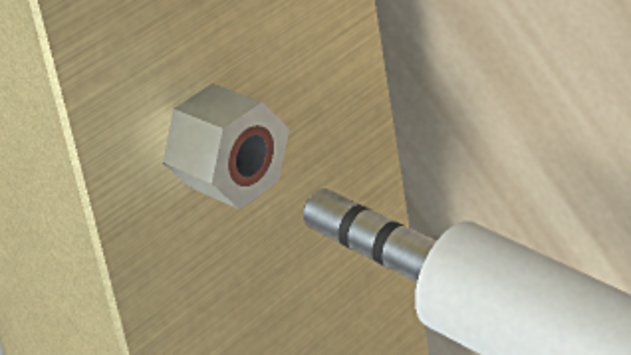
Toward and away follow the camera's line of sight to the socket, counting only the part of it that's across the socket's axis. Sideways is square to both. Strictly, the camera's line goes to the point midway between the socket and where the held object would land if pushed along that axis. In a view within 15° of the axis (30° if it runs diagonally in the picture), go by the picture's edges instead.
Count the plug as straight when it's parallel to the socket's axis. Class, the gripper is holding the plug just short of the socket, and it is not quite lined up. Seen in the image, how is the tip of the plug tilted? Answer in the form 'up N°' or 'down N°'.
up 3°

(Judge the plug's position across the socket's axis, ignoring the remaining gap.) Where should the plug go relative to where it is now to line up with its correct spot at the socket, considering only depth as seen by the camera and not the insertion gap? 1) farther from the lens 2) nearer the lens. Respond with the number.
1

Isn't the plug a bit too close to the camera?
Yes

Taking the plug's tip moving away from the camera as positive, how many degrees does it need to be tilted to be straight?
3°

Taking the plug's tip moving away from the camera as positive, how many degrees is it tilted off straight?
-3°

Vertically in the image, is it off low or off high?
Low

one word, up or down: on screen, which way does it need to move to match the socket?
up
